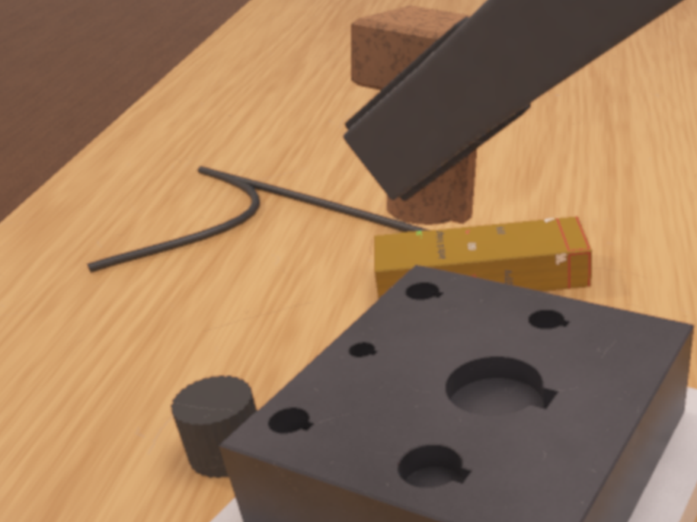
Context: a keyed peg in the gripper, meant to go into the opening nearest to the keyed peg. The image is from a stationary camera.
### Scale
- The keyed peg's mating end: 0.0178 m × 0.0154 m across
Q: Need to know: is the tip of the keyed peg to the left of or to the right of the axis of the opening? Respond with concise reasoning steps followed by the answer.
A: Leading end at [423, 211], opening at [430, 464]
Gap along the axis ≈ 72.7 mm
Pushed straight in, it lands at [450, 470]
Its miss has a component of 19.0 px right
Scale that way ≈ 3.88 px/mm
Offset = 19.0 / 3.88 = 4.9 mm
Answer: Right
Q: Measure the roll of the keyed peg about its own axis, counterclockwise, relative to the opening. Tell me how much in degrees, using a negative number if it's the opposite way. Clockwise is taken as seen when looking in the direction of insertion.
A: 3
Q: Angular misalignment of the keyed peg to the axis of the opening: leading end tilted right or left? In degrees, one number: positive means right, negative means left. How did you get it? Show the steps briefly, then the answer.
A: Leading end at [423, 211]
30 mm back along its center line: [430, 59]
If it were straight, that would be at [408, 63]
The difference has a component of 22.9 px right
At about 5.36 px/mm, that's 22.9 / 5.36 = 4.3 mm
Its top leans asin(4.3 / 30) = 8° that way, so its leading end points left
Answer: -8
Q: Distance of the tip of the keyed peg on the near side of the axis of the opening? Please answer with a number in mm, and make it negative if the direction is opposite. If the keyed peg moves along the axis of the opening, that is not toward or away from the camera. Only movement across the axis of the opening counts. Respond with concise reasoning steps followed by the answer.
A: Leading end at [423, 211], opening at [430, 464]
Gap along the axis ≈ 72.7 mm
Pushed straight in, it lands at [450, 470]
Its miss has a component of 7.9 px to the near side
Scale that way ≈ 2.61 px/mm
Offset = 7.9 / 2.61 = 3.0 mm
Answer: 3.0
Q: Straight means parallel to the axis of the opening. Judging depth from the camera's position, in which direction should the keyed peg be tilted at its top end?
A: Toward the camera's position
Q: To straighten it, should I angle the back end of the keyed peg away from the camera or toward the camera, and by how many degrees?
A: Toward the camera, 5 degrees
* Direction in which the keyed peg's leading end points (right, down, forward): [-0.08, 0.84, 0.54]
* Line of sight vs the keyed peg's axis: 69 deg
